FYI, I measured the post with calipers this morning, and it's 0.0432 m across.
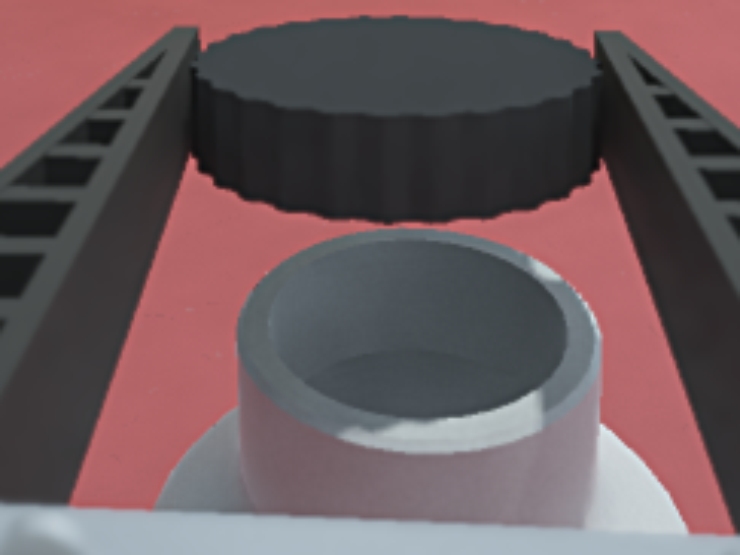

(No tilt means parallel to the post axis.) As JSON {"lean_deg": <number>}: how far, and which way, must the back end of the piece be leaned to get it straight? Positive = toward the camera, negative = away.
{"lean_deg": 8}
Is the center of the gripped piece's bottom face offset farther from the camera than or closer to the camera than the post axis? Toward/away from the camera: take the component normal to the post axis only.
Farther
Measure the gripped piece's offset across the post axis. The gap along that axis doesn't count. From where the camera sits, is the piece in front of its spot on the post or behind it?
behind
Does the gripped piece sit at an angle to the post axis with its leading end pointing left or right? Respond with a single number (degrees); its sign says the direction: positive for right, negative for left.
0
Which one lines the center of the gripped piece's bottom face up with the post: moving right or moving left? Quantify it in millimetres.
2.7 mm right
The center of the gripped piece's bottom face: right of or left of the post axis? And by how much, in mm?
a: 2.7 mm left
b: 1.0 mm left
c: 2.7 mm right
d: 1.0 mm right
a
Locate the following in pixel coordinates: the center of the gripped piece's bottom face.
[394, 147]
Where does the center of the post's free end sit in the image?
[416, 318]
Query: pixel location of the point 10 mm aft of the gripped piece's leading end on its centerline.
[393, 66]
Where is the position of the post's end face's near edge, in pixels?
[418, 439]
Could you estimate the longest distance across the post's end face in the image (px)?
352
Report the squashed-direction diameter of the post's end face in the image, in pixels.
210
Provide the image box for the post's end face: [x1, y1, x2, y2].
[243, 227, 594, 439]
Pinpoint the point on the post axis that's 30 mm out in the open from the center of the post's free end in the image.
[417, 82]
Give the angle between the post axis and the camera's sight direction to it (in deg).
56
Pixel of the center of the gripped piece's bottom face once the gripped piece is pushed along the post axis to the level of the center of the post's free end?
[394, 291]
